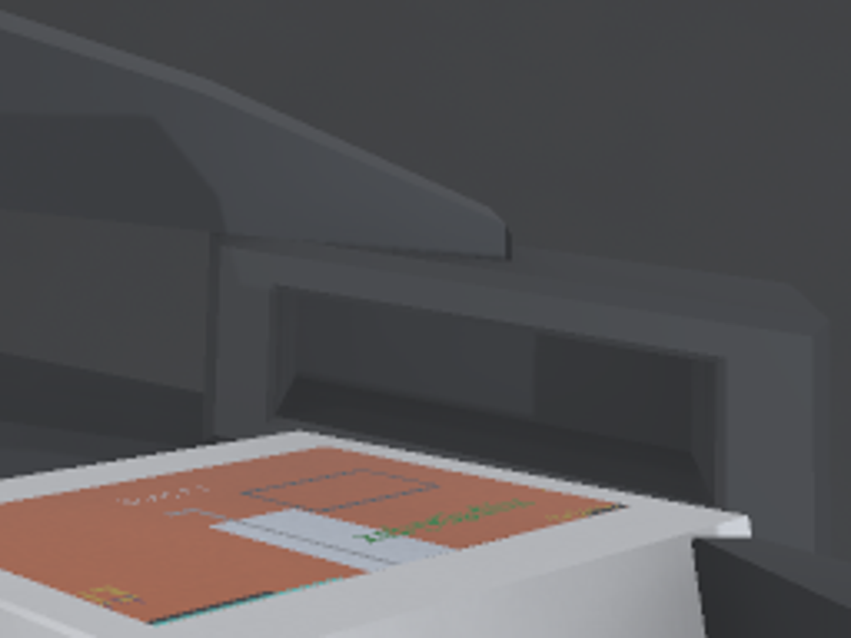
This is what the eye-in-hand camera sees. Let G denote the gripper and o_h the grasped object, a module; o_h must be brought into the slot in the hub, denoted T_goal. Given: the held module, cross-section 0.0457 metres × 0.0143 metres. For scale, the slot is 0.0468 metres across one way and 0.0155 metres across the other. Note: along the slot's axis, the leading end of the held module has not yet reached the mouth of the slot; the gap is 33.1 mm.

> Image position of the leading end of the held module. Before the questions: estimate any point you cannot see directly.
(504, 547)
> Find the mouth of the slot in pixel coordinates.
(481, 392)
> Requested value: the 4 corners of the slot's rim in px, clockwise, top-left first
(277, 292), (716, 364), (716, 508), (273, 418)
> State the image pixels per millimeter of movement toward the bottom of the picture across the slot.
8.8
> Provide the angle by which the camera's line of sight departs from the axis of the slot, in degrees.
13.7
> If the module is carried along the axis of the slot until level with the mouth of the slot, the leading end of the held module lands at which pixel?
(502, 448)
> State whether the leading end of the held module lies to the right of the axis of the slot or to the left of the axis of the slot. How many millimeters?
1.8 mm right
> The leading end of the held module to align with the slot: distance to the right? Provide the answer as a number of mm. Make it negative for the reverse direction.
-1.8
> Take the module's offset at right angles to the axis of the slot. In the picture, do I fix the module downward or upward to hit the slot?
Fix it upward in the picture.
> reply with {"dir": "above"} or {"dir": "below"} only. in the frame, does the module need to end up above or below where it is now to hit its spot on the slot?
{"dir": "above"}
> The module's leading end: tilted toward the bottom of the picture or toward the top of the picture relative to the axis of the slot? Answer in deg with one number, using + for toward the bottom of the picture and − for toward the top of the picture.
2.7
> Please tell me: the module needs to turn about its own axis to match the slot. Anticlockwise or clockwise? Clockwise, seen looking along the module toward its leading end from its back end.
clockwise
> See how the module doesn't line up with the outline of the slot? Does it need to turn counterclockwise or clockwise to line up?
clockwise
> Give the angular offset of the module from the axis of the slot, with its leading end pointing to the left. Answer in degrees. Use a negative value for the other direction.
-32.1
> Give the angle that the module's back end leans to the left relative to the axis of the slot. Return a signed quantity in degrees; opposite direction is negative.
32.1
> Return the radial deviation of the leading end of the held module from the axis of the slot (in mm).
6.3
